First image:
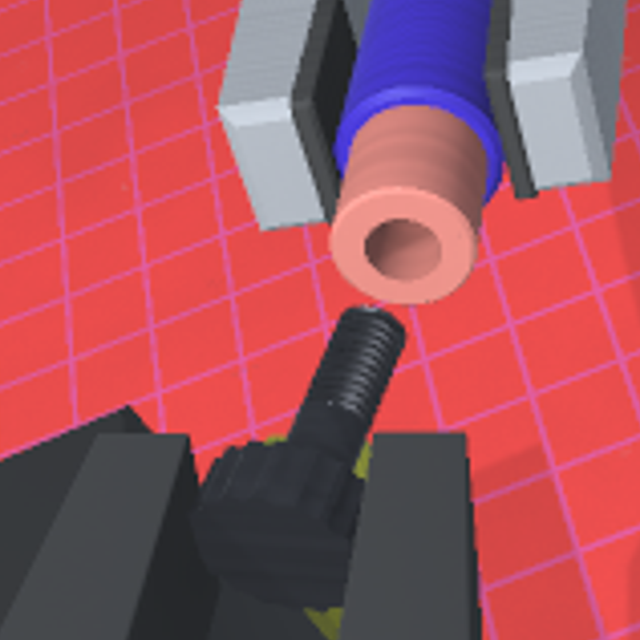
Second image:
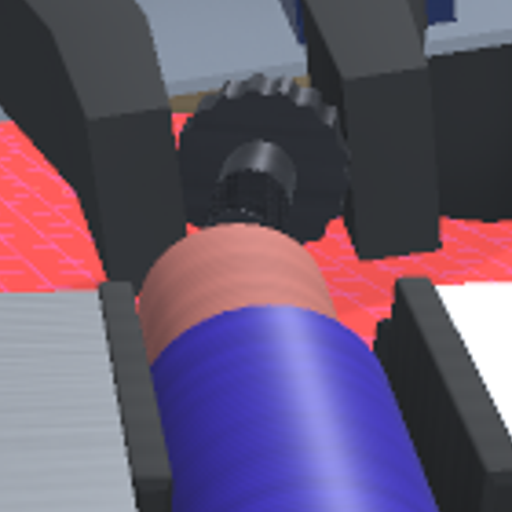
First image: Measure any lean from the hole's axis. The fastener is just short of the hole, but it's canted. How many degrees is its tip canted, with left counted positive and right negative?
-10°
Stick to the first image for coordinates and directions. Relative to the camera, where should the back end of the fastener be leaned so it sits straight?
Toward the camera
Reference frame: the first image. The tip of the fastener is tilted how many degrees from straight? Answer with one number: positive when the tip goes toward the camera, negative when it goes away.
+12°
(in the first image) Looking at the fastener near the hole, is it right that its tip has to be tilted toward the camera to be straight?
No
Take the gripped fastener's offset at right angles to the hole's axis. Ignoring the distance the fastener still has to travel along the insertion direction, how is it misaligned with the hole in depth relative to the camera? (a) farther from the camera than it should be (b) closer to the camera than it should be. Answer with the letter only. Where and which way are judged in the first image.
a
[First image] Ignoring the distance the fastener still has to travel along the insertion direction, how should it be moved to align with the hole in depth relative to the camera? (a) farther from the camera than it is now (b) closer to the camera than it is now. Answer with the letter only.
b
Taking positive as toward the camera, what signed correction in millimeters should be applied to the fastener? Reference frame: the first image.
+1.2 mm
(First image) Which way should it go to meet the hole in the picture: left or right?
Right
